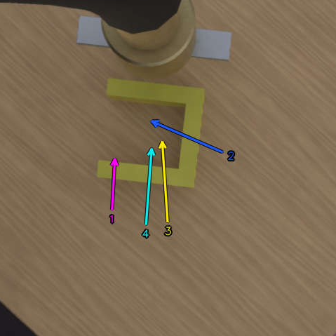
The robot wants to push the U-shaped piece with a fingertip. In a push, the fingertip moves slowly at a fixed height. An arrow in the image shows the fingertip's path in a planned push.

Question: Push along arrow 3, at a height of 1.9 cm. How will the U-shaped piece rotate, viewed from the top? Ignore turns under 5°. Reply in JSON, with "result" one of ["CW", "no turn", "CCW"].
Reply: {"result": "no turn"}
